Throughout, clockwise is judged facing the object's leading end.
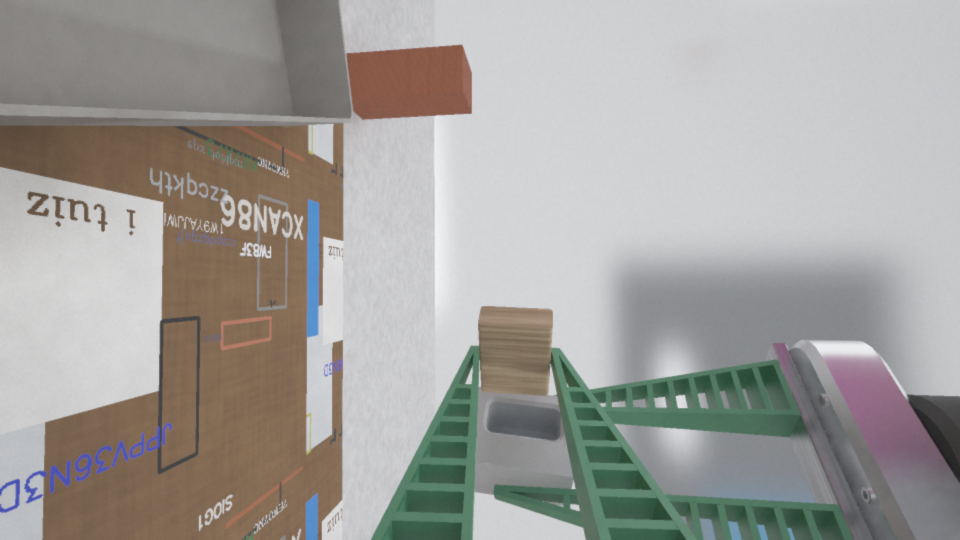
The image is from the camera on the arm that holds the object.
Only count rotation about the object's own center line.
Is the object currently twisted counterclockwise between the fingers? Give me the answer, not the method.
yes

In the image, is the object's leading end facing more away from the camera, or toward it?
away
